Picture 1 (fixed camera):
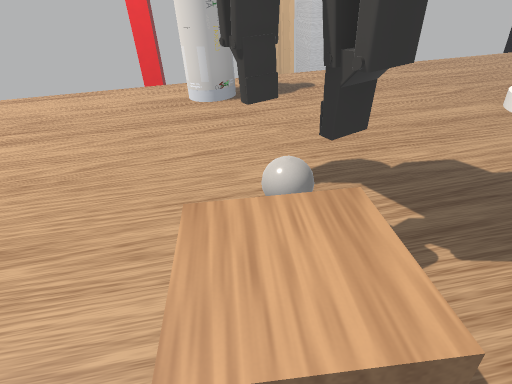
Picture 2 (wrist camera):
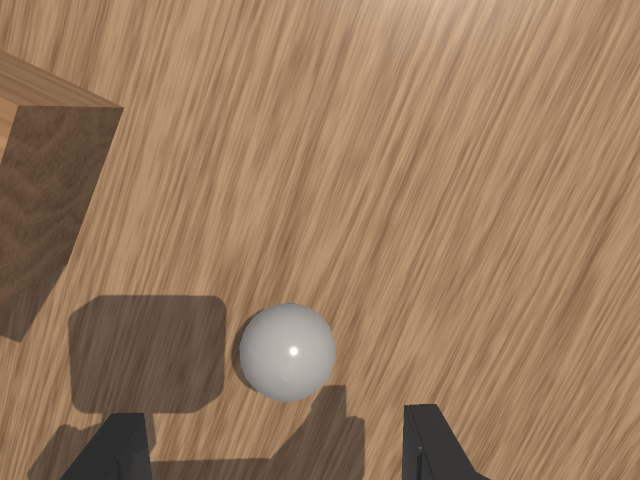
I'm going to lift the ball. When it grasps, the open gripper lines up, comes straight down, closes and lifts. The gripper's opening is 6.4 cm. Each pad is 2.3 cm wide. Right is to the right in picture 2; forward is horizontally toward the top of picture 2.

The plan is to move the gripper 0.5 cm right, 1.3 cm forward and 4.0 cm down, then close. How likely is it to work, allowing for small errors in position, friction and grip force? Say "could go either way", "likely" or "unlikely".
likely
